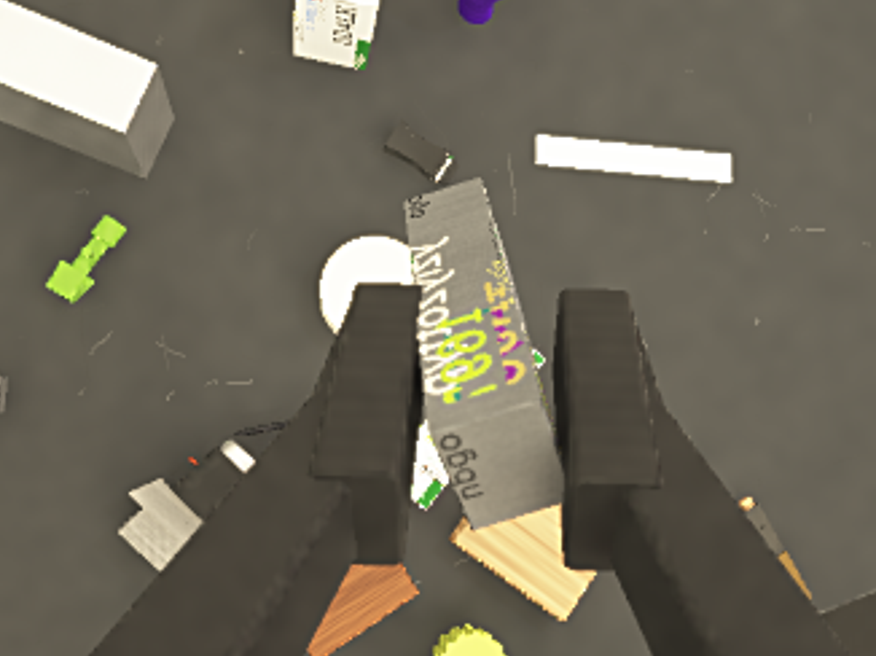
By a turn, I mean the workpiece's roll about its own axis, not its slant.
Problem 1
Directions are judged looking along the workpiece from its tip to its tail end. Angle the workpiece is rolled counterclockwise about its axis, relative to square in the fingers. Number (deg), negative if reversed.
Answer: -18
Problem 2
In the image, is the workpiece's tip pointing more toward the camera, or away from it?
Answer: away
